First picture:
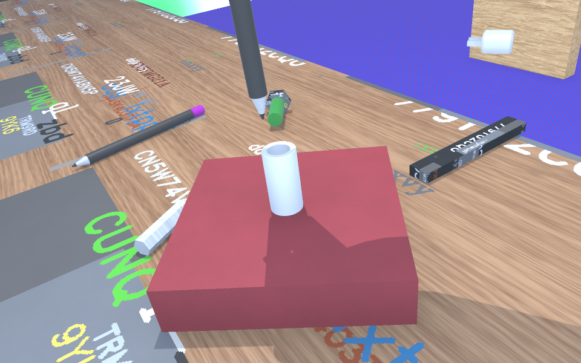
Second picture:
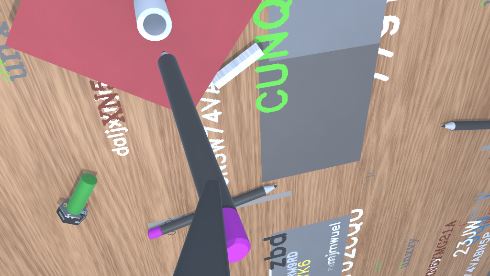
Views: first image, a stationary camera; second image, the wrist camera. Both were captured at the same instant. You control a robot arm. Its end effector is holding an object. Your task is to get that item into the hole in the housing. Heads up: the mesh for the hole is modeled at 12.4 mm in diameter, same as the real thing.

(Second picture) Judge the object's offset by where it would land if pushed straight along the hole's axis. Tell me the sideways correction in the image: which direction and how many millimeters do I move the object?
Left, 1 mm

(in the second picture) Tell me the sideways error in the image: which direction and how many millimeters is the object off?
Right, 1 mm

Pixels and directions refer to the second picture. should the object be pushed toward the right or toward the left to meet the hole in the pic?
toward the left

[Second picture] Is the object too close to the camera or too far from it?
Too far

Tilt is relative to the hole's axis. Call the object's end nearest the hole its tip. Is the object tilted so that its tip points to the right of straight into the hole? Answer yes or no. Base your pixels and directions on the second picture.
no
